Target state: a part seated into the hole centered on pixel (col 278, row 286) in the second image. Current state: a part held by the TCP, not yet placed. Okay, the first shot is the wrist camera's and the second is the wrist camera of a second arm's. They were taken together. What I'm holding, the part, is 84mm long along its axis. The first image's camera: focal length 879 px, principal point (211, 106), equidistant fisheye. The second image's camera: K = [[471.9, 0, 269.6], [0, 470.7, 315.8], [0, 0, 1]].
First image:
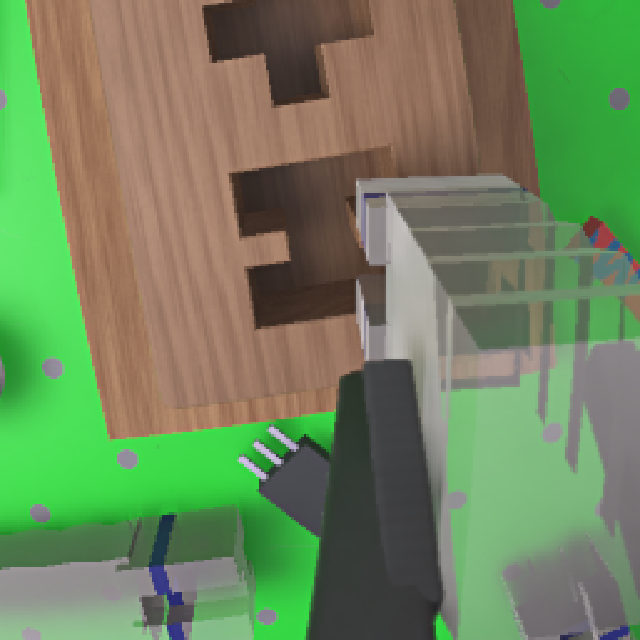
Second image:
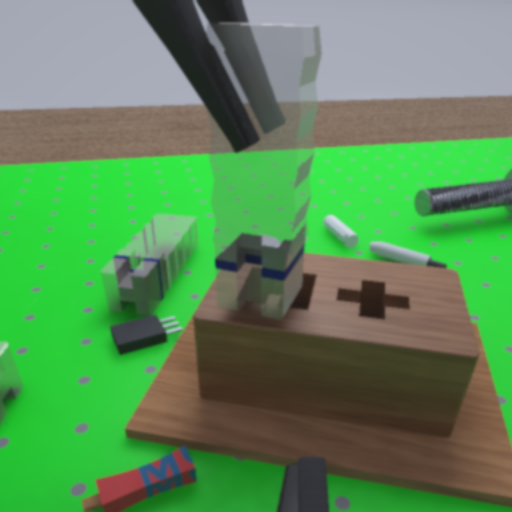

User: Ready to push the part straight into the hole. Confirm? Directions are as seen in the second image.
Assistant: No. Tilt the part's back end 2° toward the viewer, pivoting on its tip. Twist it 8° anticlockwise, as seen from its back end. Move the part 6.3 mm to the right and 15.9 mm away from the viewer. Then push it straight in.
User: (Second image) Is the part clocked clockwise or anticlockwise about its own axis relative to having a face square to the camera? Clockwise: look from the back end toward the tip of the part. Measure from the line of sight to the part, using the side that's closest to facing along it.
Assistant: Clockwise
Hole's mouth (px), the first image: (323, 240)
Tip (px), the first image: (429, 248)
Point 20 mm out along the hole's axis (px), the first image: (331, 268)
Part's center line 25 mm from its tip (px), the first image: (454, 289)
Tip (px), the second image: (261, 297)
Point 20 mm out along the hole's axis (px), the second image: (280, 240)
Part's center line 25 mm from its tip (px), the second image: (261, 232)
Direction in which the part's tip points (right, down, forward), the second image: [-0.02, 0.84, 0.54]
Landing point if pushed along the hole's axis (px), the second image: (260, 308)
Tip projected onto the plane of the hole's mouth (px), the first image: (424, 242)
